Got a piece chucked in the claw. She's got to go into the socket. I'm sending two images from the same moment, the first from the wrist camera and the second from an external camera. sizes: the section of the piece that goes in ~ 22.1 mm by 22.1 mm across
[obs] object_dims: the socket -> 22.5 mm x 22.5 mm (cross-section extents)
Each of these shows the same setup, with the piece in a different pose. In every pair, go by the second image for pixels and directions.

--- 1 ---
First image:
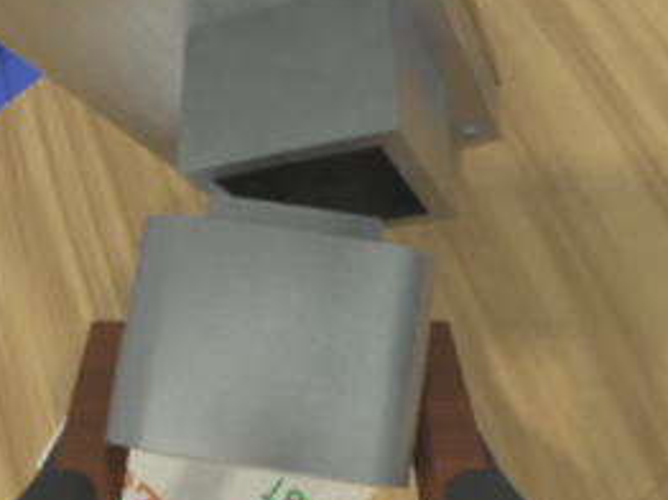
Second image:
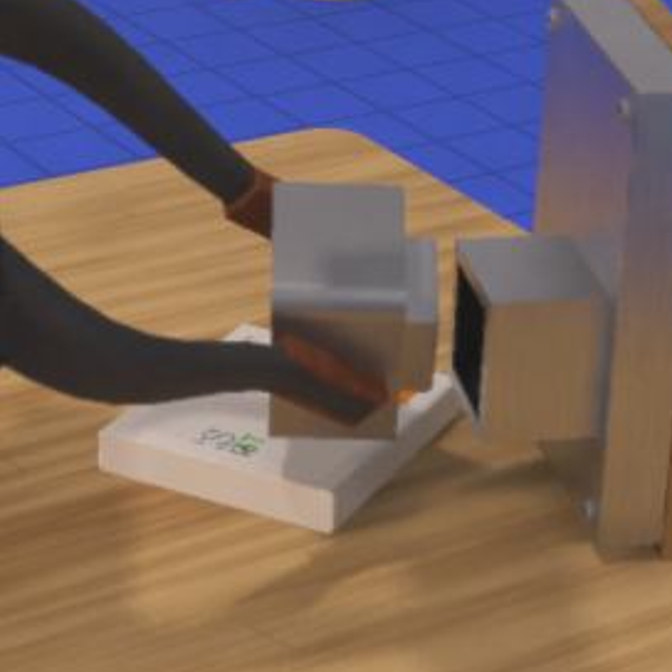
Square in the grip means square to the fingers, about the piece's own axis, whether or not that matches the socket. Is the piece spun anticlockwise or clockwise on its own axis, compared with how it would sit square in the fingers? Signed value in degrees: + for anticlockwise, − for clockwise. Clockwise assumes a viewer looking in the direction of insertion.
0

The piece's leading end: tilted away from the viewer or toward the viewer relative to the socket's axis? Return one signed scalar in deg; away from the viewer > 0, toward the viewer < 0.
-9

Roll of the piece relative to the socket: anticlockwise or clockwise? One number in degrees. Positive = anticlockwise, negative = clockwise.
-25

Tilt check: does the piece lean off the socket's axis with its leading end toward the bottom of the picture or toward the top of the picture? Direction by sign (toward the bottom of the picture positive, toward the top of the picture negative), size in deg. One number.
4

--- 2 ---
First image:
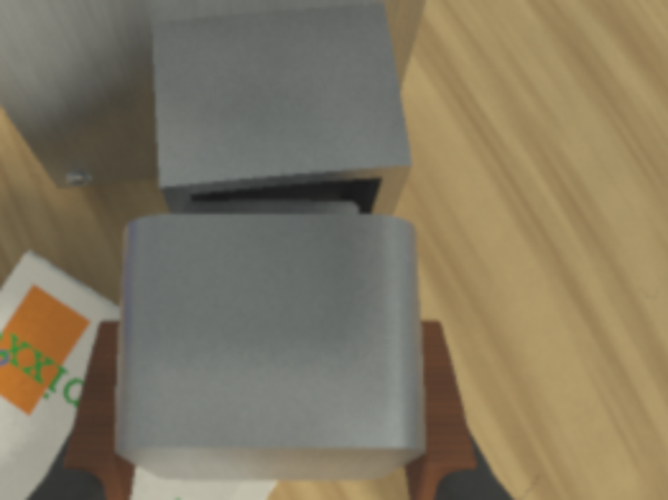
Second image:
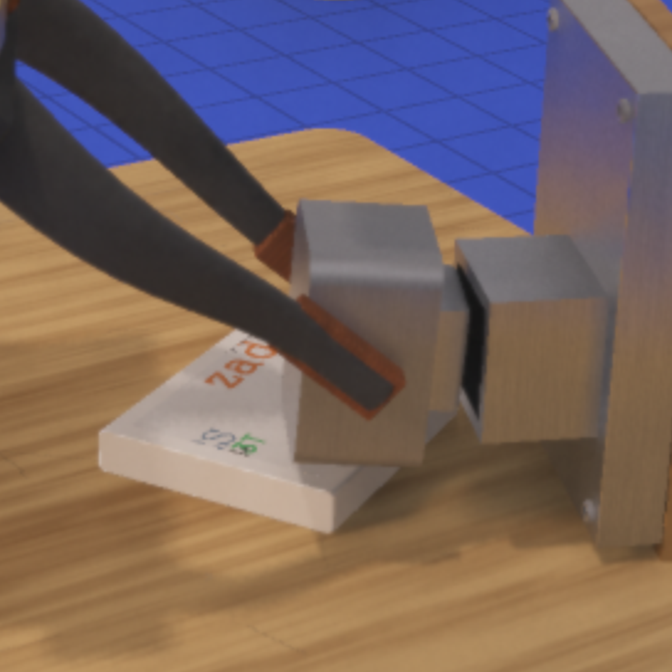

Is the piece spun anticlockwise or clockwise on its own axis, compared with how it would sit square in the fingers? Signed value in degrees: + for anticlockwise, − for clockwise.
0

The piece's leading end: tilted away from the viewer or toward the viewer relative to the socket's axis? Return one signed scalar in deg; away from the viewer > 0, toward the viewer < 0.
-3

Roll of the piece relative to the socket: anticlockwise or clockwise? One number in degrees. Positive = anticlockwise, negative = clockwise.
-1

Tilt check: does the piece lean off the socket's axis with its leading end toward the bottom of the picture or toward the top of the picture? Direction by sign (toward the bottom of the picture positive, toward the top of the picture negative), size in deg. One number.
5

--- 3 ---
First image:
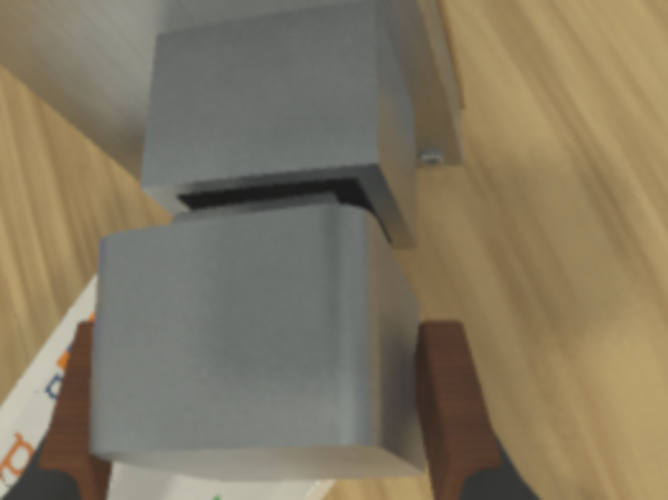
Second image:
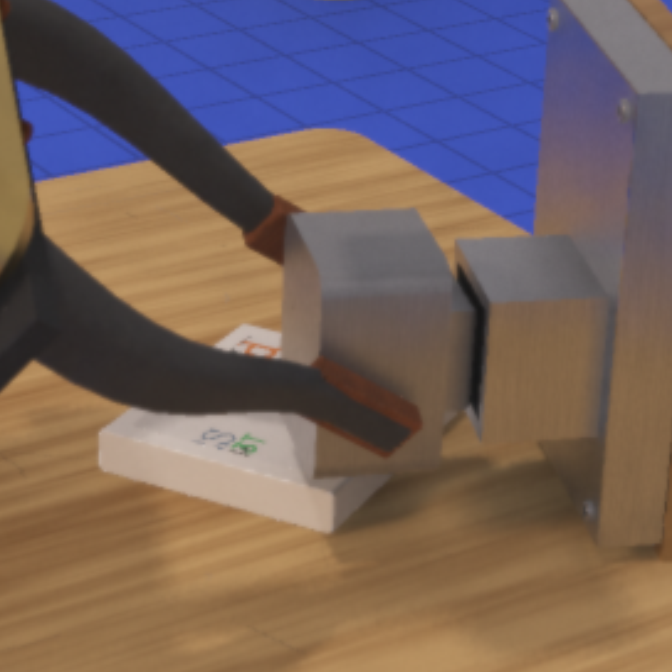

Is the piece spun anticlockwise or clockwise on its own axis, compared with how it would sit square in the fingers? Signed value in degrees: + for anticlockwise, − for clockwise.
18

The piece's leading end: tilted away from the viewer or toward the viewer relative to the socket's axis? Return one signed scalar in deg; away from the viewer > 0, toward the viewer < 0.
2

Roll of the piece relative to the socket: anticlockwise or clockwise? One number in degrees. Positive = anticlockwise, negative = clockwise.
0

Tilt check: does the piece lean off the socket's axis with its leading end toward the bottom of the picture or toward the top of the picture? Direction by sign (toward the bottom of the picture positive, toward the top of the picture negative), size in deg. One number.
-1
